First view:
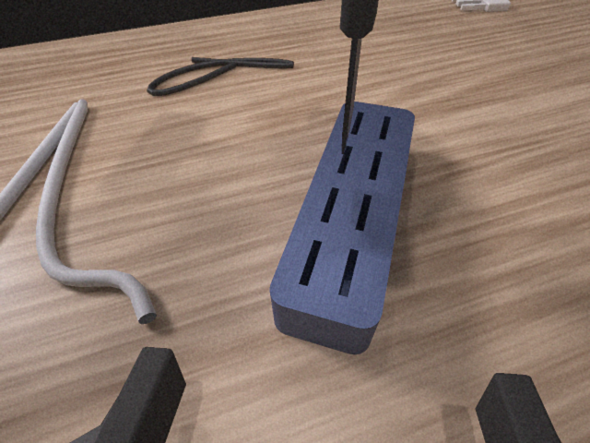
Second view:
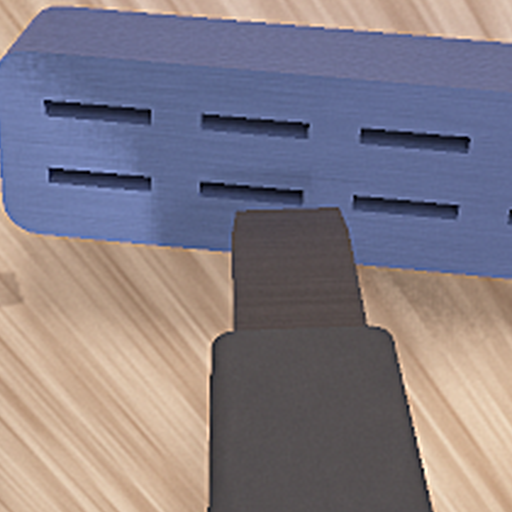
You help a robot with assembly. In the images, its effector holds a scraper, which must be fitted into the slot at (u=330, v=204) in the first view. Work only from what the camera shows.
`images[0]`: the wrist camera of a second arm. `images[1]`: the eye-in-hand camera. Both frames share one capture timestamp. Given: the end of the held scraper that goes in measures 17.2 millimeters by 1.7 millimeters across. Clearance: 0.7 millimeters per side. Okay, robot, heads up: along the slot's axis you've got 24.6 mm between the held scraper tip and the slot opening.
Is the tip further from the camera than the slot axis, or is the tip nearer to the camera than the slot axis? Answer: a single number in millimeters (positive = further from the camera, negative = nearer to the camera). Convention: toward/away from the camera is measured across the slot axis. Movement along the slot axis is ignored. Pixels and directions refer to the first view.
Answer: 7.3

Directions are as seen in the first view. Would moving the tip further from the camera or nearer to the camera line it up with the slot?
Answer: Nearer

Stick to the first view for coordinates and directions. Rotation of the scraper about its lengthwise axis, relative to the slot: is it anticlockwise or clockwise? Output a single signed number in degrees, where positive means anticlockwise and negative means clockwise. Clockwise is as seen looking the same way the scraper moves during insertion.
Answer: 4

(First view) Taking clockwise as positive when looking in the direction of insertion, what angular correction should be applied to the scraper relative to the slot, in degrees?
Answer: 4°

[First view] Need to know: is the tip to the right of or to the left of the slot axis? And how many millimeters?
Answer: 3.2 mm right

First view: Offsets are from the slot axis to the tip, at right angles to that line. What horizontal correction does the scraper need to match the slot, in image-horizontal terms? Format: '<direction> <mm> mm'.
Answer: left 3.2 mm

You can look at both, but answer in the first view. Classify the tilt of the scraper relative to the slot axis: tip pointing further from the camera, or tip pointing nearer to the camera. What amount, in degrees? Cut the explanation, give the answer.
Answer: 7° nearer

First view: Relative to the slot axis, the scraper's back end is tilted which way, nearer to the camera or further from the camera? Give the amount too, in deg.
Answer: 7° further
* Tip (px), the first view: [345, 141]
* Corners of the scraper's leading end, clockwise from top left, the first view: [347, 130], [349, 130], [343, 154], [341, 154]
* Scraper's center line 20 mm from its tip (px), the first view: [352, 84]
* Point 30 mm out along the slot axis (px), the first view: [335, 141]
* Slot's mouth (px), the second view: [254, 126]
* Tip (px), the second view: [287, 211]
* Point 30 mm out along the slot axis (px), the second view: [233, 212]
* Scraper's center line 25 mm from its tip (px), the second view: [296, 300]
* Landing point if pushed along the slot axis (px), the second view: [298, 141]
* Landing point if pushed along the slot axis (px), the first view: [339, 191]

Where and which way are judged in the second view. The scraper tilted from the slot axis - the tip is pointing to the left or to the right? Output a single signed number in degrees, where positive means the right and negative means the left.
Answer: -7

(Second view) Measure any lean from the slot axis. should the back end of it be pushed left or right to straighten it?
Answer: left

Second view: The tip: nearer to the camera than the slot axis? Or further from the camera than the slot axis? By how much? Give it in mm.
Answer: 1.1 mm further
